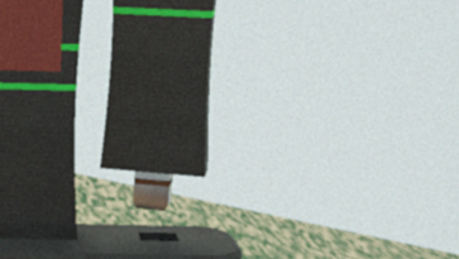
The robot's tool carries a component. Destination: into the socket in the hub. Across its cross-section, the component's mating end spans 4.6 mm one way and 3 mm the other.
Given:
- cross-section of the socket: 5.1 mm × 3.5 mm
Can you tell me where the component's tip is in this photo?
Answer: (151, 207)

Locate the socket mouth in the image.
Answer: (158, 236)

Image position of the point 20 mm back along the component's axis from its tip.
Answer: (161, 51)

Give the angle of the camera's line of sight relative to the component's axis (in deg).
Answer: 74 degrees

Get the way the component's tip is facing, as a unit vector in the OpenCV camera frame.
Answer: [-0.02, 0.94, 0.34]

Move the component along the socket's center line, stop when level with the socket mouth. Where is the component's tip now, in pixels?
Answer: (149, 237)

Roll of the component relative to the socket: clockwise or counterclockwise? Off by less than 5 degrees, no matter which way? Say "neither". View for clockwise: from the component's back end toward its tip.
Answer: Clockwise

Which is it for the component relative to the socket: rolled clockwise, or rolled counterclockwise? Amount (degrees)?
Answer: Clockwise, 15 degrees

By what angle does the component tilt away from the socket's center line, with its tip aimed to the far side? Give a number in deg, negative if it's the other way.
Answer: 0

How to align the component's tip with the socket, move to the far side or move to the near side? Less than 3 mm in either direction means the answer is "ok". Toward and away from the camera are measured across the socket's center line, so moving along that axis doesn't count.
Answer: ok

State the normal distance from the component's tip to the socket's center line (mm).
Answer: 1.2 mm
